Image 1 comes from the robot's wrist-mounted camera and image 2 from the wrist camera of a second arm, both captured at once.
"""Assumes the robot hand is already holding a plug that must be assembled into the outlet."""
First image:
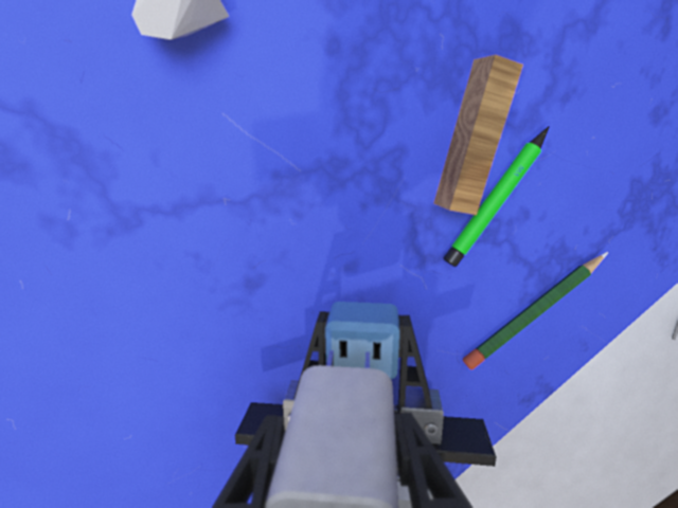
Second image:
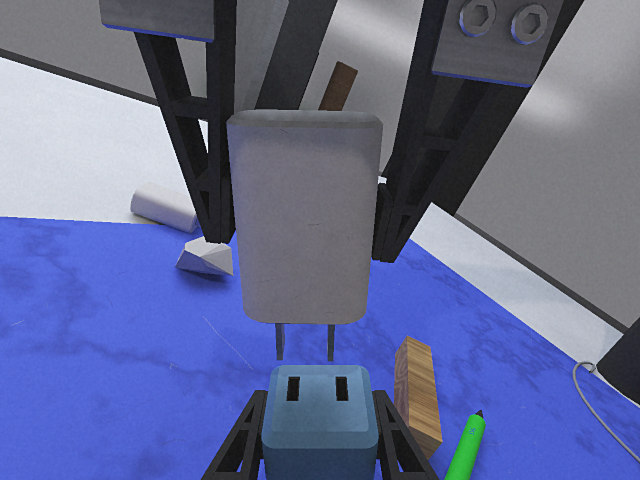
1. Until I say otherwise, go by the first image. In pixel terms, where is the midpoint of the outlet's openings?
[360, 350]
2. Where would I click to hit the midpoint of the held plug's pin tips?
[349, 357]
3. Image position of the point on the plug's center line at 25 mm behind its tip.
[343, 410]
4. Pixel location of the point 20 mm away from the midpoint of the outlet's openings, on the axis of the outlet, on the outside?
[356, 386]
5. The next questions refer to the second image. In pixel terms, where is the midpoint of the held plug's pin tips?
[305, 353]
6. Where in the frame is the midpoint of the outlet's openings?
[317, 388]
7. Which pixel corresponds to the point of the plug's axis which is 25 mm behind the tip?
[305, 269]
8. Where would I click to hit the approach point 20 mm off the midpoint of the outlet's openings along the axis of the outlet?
[317, 327]
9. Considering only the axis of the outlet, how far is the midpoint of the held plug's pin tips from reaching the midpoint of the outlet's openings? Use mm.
9.2 mm
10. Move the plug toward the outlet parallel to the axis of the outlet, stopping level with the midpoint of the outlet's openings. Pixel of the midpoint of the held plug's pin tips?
[306, 379]
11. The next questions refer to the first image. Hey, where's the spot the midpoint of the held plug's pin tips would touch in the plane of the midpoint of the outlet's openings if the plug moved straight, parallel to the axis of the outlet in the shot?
[351, 342]
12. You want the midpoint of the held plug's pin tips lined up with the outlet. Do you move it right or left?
right
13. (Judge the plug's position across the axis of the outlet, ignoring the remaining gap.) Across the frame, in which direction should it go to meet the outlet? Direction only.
right
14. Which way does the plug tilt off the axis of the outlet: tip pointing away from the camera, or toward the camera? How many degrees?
0 deg
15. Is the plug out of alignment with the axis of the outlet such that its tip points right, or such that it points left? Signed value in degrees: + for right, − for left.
-1
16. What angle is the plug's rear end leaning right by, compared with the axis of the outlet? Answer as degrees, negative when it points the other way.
+1
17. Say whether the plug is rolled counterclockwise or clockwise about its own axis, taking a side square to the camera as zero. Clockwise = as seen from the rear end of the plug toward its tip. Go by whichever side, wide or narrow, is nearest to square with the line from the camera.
counterclockwise
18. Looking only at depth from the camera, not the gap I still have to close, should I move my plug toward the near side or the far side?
Toward the far side.
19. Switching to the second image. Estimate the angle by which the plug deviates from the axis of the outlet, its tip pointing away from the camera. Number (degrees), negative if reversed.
0
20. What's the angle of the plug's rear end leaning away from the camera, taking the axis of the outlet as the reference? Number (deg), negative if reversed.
0
